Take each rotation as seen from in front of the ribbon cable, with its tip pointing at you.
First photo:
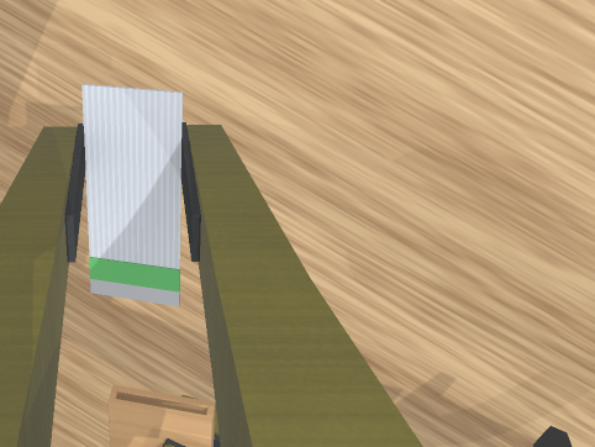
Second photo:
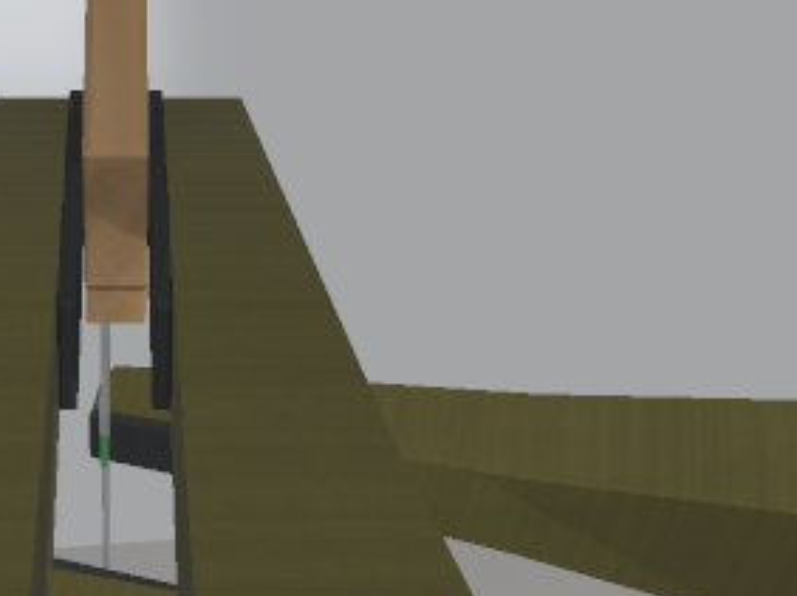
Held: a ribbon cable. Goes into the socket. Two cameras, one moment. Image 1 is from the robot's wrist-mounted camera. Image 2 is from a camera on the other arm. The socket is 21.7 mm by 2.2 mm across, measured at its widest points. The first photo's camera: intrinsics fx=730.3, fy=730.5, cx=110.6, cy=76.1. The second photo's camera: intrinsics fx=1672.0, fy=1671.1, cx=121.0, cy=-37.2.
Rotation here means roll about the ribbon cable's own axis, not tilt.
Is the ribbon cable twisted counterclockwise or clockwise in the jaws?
Counterclockwise
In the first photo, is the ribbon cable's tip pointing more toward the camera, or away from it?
Away
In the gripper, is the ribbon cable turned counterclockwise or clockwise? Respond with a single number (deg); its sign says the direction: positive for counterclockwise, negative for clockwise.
+13
